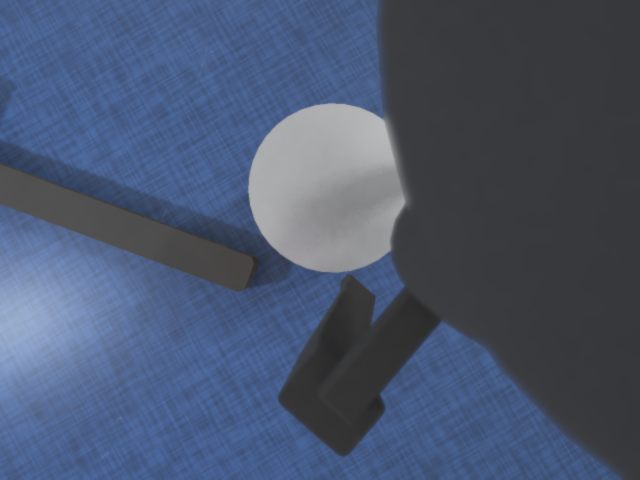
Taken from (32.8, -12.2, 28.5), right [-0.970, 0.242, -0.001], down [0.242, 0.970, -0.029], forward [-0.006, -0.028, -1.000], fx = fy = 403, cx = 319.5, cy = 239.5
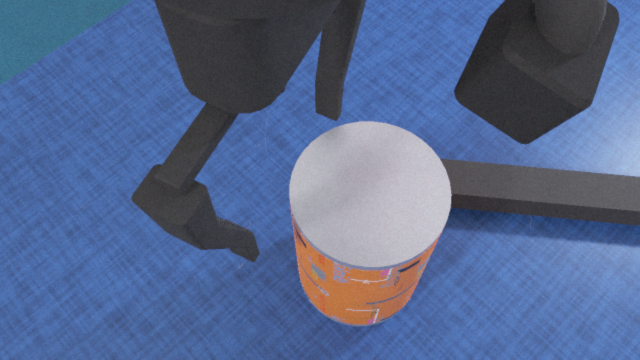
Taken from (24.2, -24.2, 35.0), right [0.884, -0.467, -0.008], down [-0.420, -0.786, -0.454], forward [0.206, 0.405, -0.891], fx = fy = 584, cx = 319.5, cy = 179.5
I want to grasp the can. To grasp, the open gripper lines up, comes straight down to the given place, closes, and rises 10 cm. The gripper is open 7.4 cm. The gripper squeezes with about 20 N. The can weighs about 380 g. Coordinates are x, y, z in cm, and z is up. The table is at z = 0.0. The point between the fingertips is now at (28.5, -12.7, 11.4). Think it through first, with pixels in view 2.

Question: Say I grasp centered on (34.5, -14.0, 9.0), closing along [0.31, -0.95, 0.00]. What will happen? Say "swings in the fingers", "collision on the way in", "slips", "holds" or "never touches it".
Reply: Open fingertips: (355, 126) and (467, 217)
Their height above the table: 9.0 cm
Way in: clear.
The fingers overlap it by 2.0 cm from their tips.
They meet a corner or a slope.
That's too steep for friction to hold.
Answer: slips
